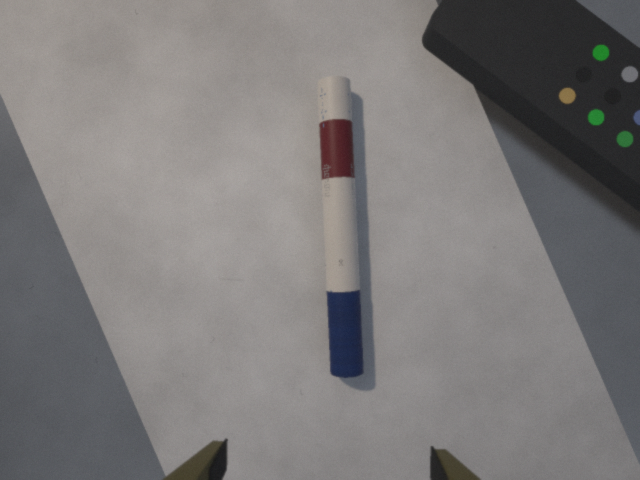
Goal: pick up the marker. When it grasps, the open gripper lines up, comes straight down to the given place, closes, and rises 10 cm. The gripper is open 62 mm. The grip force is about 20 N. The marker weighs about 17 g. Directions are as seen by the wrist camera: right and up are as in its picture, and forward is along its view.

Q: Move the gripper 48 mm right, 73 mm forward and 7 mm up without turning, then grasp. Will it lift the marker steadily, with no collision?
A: No.

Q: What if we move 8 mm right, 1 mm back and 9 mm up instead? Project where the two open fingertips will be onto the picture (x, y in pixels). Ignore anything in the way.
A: (254, 424) and (457, 432)

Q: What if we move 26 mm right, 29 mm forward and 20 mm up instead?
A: (312, 362) and (479, 367)
